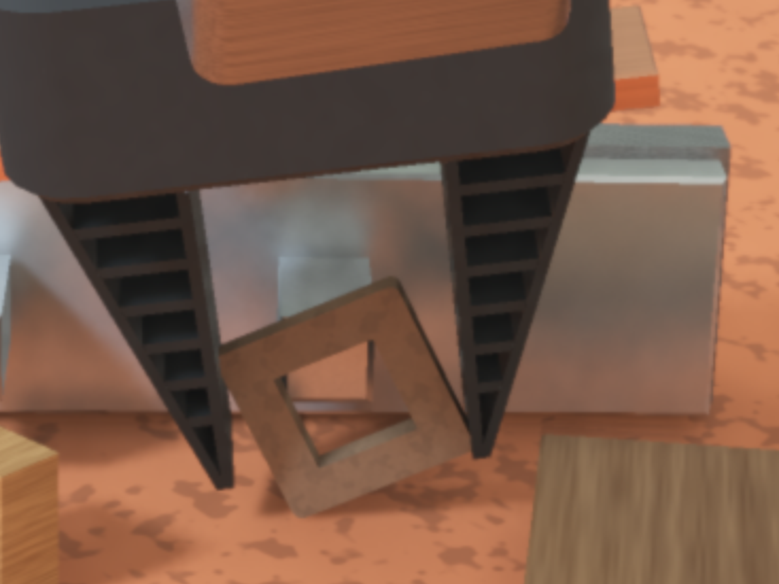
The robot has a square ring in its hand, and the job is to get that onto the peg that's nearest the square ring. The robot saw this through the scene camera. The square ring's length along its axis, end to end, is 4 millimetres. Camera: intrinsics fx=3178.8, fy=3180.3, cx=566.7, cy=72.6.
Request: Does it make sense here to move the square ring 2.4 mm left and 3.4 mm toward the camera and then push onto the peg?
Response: Not yet. Tilt the square ring's rear end 4 degrees right, pivoting on its leading end. Turn it 26 degrees clockwise, as seen from its rear end. Then make that move, and push it straight on.
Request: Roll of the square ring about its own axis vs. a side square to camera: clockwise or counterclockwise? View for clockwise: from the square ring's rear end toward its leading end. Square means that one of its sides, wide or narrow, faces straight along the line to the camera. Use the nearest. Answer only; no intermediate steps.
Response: counterclockwise
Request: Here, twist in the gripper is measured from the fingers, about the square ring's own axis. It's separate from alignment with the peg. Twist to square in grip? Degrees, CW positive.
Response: +18°
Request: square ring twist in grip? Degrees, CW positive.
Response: -18°
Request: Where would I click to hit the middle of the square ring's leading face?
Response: (346, 391)
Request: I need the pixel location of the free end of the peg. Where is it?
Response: (327, 362)
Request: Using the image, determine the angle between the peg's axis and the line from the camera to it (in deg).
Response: 25 degrees
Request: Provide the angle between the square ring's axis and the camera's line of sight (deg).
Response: 26 degrees
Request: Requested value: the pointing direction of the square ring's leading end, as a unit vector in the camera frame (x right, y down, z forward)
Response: [-0.03, -0.35, 0.94]
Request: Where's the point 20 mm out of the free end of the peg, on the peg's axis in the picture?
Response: (332, 422)
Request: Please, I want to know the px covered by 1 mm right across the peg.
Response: 6.9
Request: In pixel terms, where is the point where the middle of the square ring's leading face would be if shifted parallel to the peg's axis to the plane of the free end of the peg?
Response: (345, 382)
